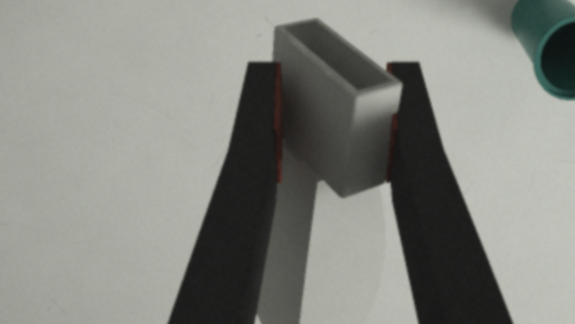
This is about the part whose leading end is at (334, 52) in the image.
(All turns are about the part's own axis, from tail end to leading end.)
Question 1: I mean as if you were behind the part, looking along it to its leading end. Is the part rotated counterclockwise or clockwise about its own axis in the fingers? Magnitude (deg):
clockwise, 32 deg
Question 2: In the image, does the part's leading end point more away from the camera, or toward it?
toward
